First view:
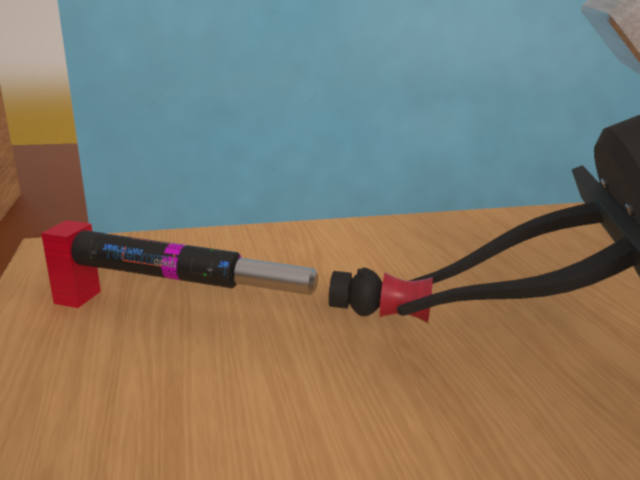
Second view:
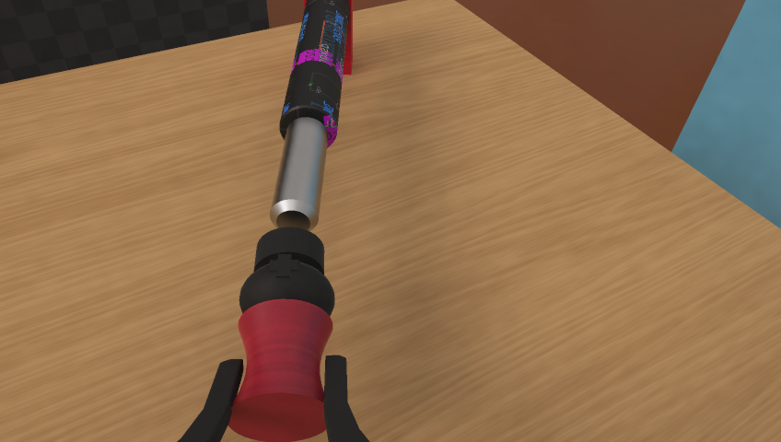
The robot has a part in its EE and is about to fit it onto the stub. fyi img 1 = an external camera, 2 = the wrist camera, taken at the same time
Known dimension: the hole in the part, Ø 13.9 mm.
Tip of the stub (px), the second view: (293, 222)
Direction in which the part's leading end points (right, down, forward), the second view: [-0.08, -0.71, 0.70]
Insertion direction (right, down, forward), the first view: [-0.96, -0.13, 0.23]
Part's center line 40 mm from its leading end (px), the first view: (417, 298)
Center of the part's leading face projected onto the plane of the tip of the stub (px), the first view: (315, 286)
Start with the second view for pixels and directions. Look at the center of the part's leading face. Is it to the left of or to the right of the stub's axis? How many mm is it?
Right, 0.4 mm
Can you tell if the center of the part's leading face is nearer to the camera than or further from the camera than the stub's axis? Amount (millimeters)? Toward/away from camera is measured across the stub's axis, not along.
Further, 2.0 mm
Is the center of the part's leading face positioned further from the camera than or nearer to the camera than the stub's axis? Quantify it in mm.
Further, 2.0 mm
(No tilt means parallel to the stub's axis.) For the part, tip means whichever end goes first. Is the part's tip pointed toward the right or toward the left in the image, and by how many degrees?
Toward the left, 4°
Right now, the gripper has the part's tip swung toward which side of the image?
Left
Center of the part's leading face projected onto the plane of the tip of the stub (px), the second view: (294, 228)
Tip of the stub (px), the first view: (315, 282)
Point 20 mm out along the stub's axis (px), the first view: (357, 288)
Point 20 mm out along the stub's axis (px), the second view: (283, 281)
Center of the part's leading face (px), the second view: (290, 249)
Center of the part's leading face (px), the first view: (331, 288)
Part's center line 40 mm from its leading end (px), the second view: (282, 392)
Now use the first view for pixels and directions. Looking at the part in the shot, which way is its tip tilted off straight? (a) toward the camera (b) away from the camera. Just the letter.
a
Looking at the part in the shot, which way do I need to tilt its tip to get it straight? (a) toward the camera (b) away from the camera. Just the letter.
b
